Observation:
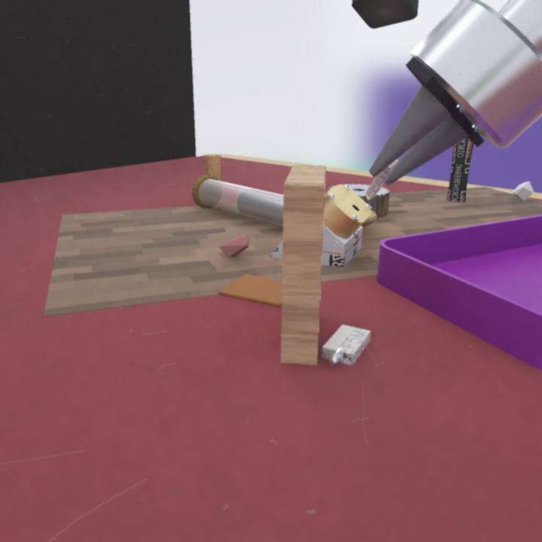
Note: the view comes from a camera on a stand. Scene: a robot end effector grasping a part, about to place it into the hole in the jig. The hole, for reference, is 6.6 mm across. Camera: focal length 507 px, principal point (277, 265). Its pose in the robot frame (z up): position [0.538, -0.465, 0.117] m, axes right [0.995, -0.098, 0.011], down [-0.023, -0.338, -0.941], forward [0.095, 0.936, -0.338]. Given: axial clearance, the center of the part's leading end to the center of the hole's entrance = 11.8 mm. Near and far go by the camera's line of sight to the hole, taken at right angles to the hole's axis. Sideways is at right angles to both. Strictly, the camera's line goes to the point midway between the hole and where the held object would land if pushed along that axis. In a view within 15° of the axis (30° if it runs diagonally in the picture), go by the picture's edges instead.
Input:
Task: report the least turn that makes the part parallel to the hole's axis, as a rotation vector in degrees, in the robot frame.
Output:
[-8, 13, 10]
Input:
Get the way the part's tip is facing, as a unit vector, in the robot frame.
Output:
[-0.26, 0.48, -0.83]
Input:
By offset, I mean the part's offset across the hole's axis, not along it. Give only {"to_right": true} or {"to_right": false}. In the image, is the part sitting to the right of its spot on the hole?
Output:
{"to_right": true}
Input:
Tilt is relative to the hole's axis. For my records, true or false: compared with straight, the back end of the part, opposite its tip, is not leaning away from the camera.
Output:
True
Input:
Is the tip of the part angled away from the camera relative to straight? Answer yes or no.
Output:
yes
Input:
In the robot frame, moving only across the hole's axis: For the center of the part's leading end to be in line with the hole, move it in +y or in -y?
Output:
+y
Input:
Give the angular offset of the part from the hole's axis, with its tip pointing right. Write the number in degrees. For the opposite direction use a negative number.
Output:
+8.5
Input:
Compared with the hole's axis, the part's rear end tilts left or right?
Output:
left
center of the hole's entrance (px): (355, 207)
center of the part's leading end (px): (368, 198)
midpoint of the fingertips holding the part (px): (378, 178)
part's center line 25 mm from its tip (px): (385, 170)
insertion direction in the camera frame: [-0.56, 0.67, 0.49]
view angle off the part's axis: 56.1°
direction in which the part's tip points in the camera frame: [-0.32, 0.63, 0.71]
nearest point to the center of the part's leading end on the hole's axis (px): (366, 195)
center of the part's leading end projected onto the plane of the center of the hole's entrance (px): (357, 211)
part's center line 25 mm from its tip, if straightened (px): (393, 170)
